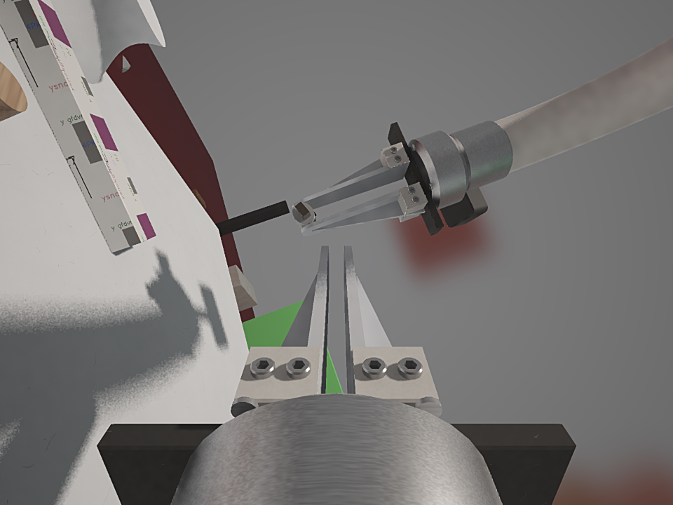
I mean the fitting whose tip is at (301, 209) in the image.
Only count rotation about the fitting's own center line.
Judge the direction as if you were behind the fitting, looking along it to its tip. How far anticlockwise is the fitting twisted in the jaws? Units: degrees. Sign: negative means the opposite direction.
-19
